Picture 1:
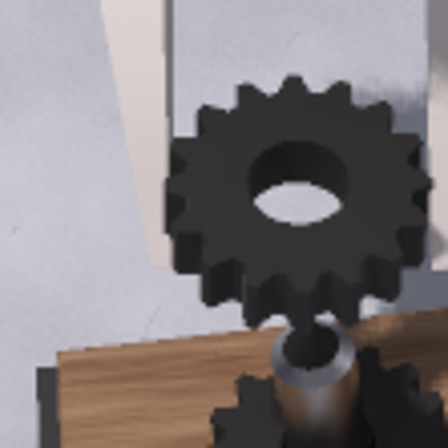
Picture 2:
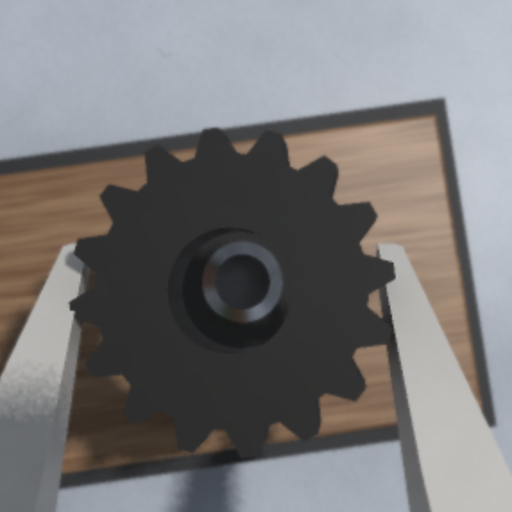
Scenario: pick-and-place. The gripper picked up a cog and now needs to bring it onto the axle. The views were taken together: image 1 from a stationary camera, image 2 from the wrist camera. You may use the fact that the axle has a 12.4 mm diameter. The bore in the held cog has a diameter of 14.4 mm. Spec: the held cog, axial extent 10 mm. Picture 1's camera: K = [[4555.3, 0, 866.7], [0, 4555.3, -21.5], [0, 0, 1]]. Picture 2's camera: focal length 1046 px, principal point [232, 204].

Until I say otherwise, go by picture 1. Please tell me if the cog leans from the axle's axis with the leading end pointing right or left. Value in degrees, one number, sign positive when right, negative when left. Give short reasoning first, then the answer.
Leading end at [296, 224]
10 mm back along its center line: [298, 183]
If it were straight, that would be at [290, 183]
The difference has a component of 8.3 px right
At about 7.17 px/mm, that's 8.3 / 7.17 = 1.2 mm
Its tail end leans asin(1.2 / 10) = 7° that way, so its leading end points left
So: -7
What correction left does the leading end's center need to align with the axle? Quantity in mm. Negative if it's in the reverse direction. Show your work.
Leading end at [296, 224], axle at [311, 346]
Gap along the axis ≈ 29.6 mm
Pushed straight on, it lands at [316, 340]
Its miss has a component of 5.8 px right
Scale that way ≈ 6.84 px/mm
Offset = 5.8 / 6.84 = 0.8 mm
So: 0.8
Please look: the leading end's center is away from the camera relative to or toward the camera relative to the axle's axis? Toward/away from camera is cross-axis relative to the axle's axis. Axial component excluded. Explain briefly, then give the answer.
Leading end at [296, 224], axle at [311, 346]
Gap along the axis ≈ 29.6 mm
Pushed straight on, it lands at [316, 340]
Its miss has a component of 5.2 px away from the camera
Scale that way ≈ 5.6 px/mm
Offset = 5.2 / 5.6 = 0.9 mm
So: Away
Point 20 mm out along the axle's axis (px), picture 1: [298, 268]
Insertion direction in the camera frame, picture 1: [0.00, 0.62, 0.78]
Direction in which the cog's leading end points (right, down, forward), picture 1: [-0.12, 0.62, 0.78]
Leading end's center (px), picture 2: [239, 289]
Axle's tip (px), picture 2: [242, 281]
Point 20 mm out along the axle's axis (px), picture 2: [243, 281]
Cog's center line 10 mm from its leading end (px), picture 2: [229, 290]
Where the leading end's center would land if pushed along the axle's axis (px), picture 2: [238, 288]
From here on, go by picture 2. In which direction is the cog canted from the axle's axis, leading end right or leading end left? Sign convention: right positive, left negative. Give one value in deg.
7
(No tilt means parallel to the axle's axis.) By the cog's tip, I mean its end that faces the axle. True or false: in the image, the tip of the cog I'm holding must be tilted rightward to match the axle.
False
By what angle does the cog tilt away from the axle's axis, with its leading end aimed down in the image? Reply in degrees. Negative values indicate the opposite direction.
0
